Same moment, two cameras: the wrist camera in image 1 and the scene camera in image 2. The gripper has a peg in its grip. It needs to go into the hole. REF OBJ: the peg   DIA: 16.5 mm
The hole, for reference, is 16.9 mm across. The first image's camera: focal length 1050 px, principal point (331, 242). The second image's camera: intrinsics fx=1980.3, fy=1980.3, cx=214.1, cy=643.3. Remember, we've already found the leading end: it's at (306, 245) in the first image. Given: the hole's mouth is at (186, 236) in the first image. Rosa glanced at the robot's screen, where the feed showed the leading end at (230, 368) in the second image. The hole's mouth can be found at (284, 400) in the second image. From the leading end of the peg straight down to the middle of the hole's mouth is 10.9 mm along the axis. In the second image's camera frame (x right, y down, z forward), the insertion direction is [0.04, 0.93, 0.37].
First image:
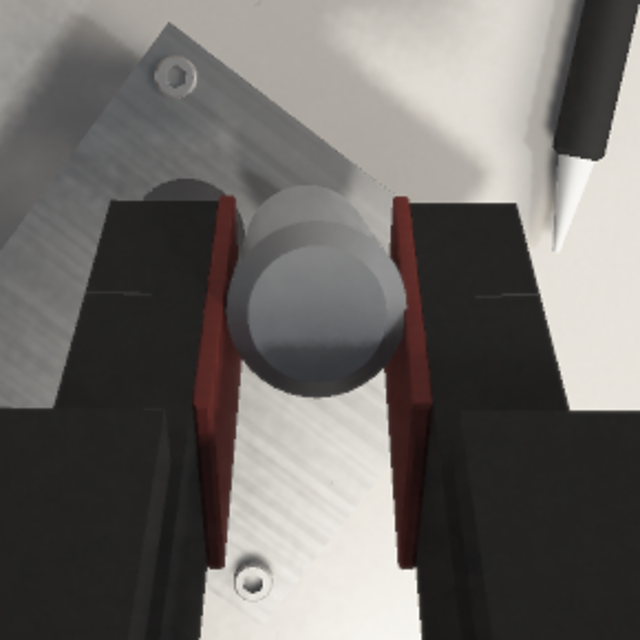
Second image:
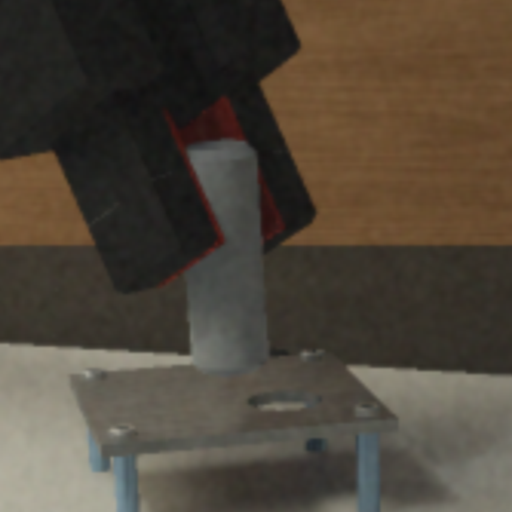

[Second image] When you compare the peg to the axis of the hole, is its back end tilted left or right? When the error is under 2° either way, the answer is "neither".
neither
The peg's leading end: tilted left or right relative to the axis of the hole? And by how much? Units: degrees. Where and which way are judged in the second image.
1.3° right
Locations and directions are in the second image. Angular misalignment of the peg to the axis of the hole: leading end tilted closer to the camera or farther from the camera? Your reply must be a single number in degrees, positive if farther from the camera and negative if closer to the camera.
1.2
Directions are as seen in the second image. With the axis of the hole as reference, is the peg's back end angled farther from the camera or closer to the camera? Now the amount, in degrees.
1.2° closer
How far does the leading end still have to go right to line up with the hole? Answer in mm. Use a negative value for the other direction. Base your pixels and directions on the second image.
11.6
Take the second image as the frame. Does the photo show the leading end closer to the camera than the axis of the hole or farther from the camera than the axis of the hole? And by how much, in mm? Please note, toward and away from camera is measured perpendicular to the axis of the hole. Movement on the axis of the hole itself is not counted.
13.1 mm closer
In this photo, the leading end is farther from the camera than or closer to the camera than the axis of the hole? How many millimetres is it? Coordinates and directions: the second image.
13.1 mm closer
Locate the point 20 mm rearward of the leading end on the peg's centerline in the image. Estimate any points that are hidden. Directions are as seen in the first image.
(310, 267)
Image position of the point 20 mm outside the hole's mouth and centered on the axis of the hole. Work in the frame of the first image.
(166, 255)
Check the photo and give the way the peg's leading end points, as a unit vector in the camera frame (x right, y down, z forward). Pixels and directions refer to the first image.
[-0.04, -0.13, 0.99]
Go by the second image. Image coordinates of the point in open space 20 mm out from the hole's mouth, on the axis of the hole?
(281, 311)
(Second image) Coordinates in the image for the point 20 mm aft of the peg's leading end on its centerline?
(224, 276)
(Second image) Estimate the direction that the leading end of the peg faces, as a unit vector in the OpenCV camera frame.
[0.07, 0.92, 0.39]
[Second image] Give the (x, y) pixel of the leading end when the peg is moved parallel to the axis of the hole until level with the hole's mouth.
(233, 417)
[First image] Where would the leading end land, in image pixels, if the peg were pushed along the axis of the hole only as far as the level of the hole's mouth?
(307, 235)
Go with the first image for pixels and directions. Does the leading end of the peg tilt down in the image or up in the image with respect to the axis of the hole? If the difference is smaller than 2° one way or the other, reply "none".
none
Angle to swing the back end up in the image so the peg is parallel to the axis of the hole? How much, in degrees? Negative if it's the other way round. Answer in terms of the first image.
0.2
